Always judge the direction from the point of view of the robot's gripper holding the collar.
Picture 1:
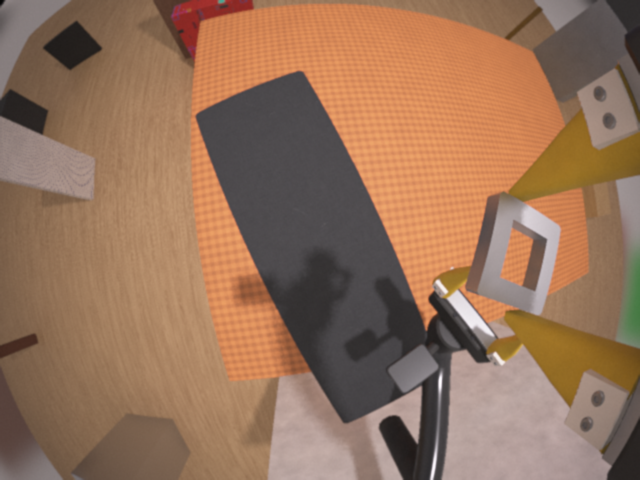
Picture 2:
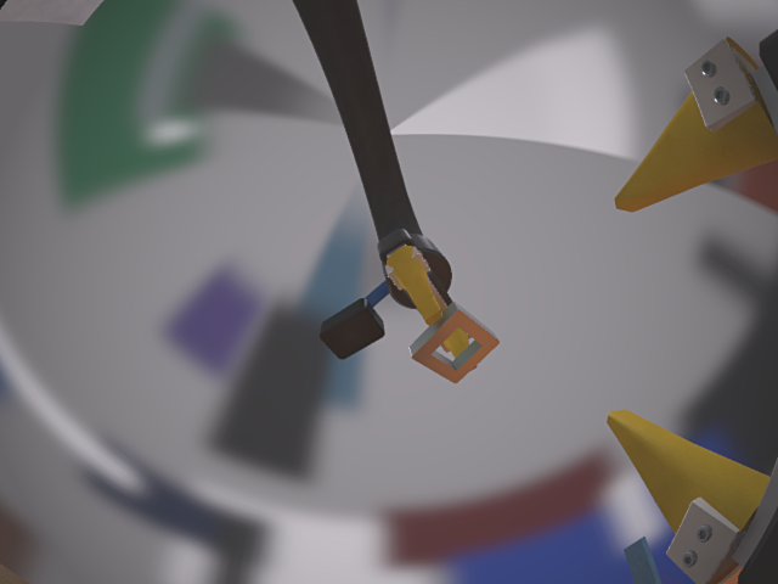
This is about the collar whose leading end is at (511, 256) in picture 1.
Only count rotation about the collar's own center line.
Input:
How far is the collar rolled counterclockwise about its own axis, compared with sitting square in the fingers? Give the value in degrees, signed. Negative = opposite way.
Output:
-16
